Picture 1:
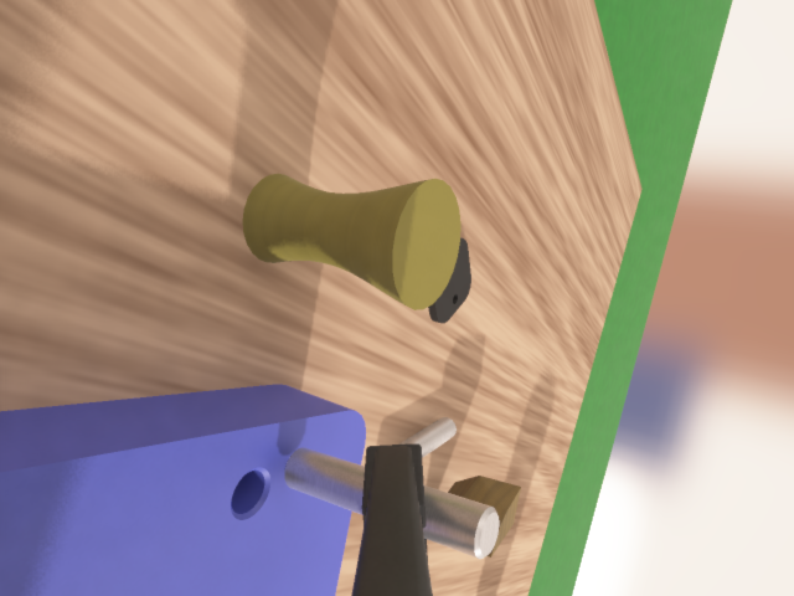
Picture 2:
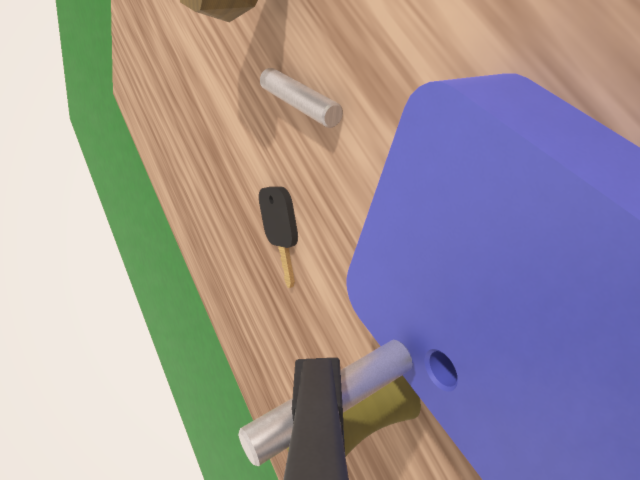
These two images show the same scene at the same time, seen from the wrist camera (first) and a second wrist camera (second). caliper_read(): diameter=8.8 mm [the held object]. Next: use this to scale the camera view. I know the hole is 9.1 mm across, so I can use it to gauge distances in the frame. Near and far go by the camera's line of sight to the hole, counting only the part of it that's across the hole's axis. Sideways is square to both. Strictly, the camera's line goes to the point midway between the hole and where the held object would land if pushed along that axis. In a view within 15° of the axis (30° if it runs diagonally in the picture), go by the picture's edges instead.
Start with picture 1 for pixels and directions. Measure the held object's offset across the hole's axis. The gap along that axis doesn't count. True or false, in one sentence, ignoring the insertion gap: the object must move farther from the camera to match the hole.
False, it must not move farther from the camera.
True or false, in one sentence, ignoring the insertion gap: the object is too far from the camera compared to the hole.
True, it is too far from the camera.
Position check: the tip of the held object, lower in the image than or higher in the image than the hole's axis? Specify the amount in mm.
Higher, 8.6 mm
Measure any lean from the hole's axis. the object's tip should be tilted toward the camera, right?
yes
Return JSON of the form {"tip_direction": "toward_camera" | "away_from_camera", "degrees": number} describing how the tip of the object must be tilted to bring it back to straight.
{"tip_direction": "toward_camera", "degrees": 5}
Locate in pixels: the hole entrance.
[251, 493]
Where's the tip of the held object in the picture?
[296, 467]
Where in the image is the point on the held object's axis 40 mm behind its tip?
[460, 523]
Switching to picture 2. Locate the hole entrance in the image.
[440, 370]
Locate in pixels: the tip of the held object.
[402, 354]
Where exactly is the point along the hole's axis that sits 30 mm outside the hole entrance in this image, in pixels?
[342, 422]
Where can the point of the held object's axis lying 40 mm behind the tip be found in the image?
[269, 435]
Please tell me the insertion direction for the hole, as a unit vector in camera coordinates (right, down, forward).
[0.83, -0.24, 0.50]
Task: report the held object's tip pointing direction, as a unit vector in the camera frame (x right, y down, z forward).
[0.82, -0.34, 0.46]
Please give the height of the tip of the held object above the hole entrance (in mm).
2.7 mm
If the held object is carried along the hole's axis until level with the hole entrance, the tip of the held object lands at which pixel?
[410, 350]
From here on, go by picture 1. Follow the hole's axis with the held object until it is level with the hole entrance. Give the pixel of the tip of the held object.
[287, 463]
